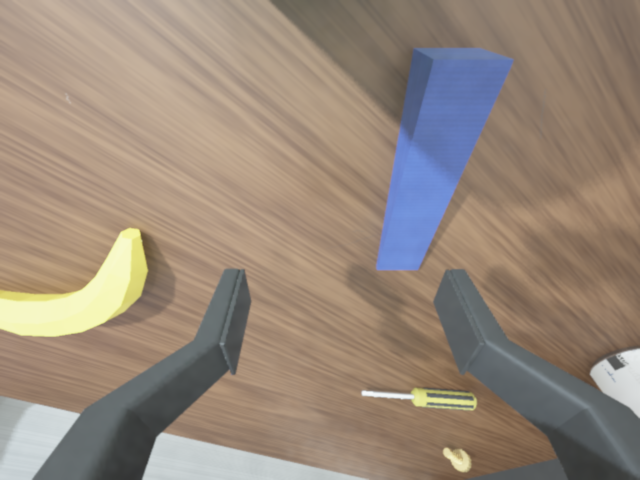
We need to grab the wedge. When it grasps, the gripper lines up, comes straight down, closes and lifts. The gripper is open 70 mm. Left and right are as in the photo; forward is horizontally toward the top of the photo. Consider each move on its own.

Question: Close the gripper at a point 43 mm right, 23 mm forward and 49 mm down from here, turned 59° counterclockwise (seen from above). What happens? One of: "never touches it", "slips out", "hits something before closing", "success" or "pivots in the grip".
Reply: hits something before closing

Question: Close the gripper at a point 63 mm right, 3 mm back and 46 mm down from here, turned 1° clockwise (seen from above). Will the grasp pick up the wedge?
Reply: No
